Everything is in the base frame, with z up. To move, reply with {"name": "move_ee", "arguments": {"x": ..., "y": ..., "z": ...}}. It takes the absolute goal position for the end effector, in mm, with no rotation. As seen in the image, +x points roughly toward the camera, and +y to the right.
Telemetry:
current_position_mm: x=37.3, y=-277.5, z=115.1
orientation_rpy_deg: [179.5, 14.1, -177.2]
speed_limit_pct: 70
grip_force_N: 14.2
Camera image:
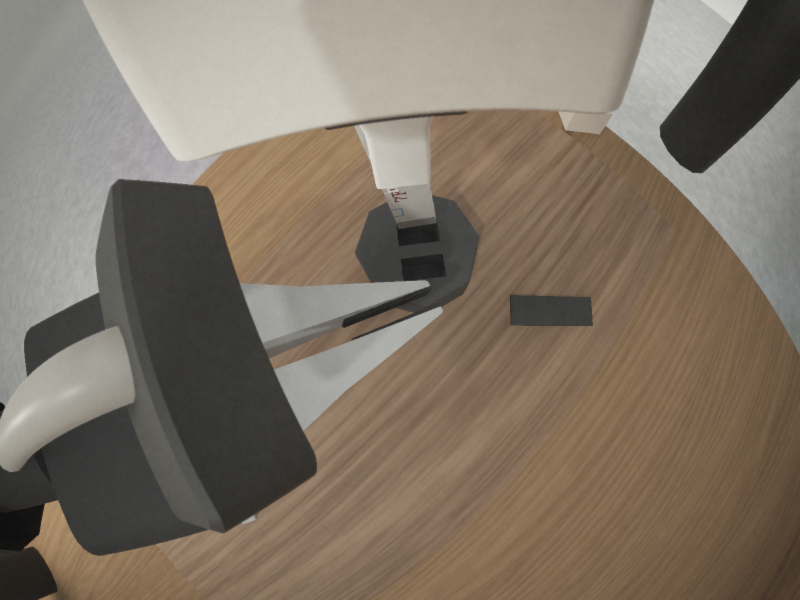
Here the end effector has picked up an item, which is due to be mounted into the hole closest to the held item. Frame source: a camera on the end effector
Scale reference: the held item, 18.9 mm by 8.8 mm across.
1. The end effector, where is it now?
x=37.3, y=-277.5, z=115.1
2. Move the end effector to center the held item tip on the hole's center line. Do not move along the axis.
{"name": "move_ee", "arguments": {"x": 36.2, "y": -277.1, "z": 115.1}}
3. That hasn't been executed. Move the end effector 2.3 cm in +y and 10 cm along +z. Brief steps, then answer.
Now at x=37.3, y=-277.5, z=115.1
Move by x=0.0, y=23.0, z=100.0
x: 37.3 + 0.0 = 37.3
y: -277.5 + 23.0 = -254.5
z: 115.1 + 100.0 = 215.1
Final answer: {"name": "move_ee", "arguments": {"x": 37.3, "y": -254.5, "z": 215.1}}
